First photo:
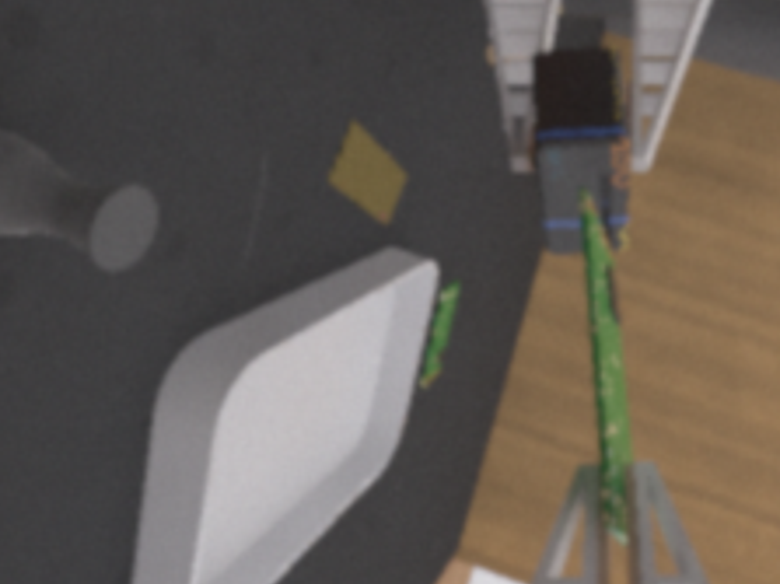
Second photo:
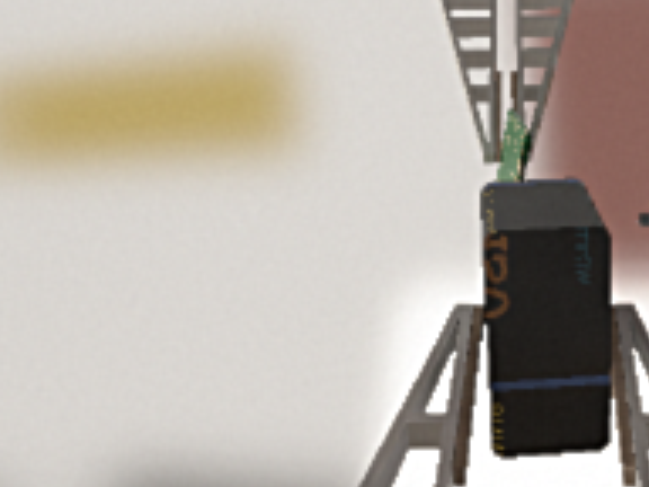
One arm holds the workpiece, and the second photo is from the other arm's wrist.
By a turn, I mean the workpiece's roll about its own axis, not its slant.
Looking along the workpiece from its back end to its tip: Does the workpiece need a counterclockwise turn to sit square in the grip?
no
